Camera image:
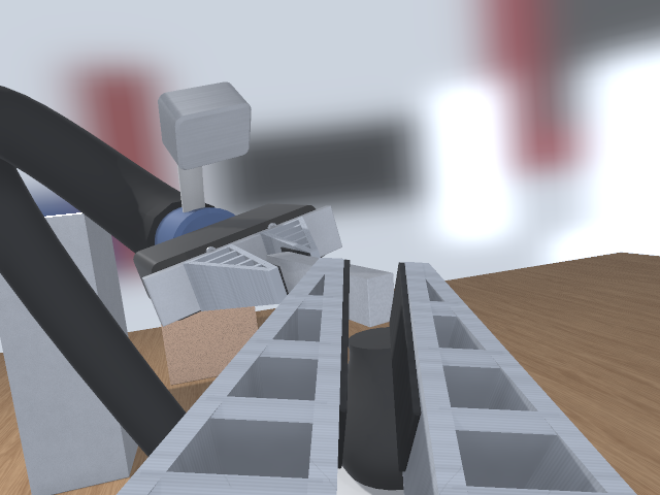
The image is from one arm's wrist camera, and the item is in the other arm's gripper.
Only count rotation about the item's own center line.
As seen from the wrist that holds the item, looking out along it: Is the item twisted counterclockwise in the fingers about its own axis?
yes

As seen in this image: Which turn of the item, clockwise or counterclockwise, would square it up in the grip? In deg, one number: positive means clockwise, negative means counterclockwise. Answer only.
-13

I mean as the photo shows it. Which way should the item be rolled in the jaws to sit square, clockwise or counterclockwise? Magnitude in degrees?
13° counterclockwise

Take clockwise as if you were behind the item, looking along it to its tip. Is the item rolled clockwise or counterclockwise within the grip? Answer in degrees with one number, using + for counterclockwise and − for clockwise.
13
